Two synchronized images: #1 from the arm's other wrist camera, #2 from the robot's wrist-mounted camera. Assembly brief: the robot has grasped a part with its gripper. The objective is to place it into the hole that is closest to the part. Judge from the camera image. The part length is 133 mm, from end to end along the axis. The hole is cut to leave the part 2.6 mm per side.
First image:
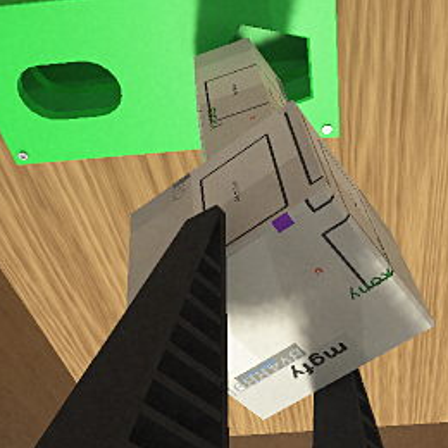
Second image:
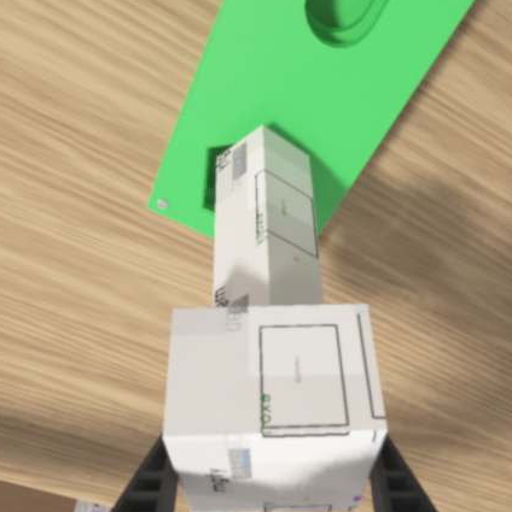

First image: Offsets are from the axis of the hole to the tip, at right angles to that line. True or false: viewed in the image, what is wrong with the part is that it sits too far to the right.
False
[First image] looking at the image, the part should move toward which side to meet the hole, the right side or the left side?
the right side
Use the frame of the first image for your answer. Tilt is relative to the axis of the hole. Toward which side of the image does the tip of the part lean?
Left
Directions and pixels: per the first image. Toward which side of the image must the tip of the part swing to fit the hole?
Right
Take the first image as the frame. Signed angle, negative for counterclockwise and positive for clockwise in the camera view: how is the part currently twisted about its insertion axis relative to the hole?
-28°
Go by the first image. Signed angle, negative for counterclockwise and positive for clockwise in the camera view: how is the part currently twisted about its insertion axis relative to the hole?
-28°
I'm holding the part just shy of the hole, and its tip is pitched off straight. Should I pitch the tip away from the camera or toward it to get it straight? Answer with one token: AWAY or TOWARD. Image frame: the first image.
TOWARD
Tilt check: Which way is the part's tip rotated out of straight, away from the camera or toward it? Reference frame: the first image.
The tip is rotated 9° away from the camera.
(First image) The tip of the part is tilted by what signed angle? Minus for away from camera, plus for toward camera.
-9°
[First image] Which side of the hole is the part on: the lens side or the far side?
the far side
